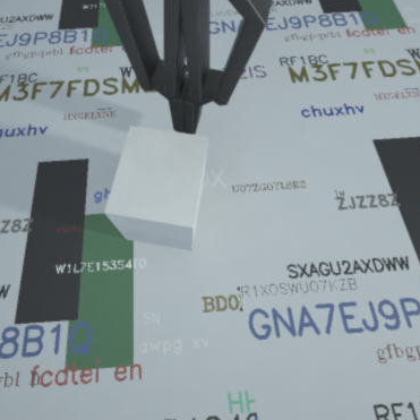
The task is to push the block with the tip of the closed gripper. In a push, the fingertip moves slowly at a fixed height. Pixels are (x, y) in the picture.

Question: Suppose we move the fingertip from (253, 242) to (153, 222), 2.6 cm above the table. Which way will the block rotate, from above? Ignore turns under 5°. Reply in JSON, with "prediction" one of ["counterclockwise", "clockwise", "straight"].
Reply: {"prediction": "clockwise"}
